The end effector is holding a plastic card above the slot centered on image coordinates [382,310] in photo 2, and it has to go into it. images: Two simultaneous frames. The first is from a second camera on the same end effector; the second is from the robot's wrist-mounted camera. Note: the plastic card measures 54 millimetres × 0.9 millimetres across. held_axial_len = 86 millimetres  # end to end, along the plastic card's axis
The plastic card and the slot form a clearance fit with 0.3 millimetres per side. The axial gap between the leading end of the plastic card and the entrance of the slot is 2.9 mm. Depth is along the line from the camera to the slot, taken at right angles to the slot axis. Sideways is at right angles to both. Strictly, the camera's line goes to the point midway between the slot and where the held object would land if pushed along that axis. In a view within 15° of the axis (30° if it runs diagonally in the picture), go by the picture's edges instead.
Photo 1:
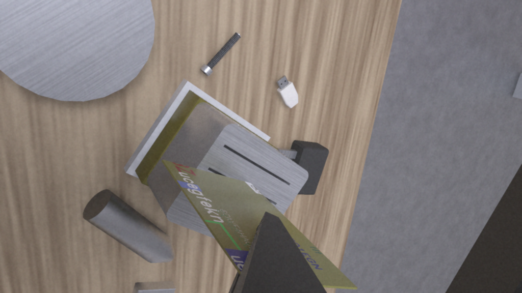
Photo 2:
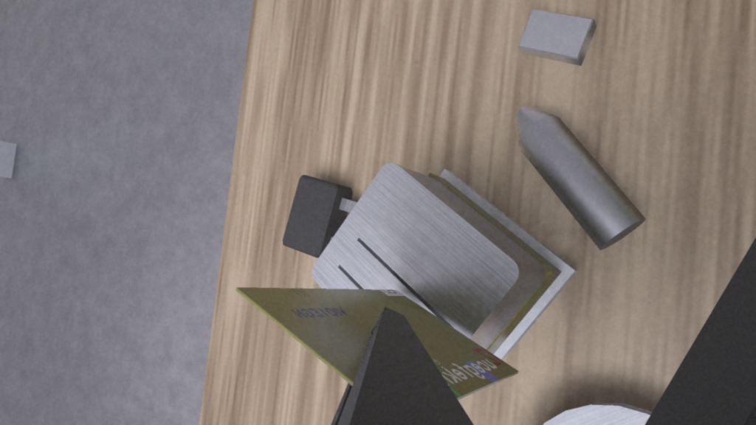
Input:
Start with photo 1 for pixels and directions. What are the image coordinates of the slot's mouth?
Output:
(259, 166)
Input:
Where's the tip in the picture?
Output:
(209, 172)
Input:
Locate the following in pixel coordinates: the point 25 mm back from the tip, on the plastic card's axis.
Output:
(230, 196)
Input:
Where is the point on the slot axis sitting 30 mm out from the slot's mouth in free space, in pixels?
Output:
(288, 191)
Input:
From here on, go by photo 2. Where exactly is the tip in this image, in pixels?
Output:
(453, 328)
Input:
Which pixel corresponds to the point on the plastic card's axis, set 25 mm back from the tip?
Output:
(423, 333)
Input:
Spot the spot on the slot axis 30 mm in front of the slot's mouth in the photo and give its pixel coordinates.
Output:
(340, 314)
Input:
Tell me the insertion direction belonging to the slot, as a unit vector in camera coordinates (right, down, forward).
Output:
[0.49, 0.10, 0.87]
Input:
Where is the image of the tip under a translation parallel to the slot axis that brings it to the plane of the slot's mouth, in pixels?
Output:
(455, 328)
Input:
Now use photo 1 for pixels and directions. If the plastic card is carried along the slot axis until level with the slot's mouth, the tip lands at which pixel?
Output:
(207, 170)
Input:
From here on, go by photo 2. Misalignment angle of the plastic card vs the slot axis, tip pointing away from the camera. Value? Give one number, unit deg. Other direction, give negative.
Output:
0
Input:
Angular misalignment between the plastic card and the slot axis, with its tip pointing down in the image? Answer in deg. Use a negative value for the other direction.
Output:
1
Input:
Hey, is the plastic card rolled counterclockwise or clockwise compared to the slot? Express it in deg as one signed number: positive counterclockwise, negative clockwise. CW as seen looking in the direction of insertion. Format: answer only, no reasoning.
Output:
11
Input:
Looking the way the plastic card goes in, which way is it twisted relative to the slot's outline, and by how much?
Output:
Counterclockwise, 11°
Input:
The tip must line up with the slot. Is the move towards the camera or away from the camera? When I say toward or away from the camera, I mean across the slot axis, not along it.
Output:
away
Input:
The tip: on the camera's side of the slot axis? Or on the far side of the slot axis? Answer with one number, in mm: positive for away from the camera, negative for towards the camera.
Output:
-29
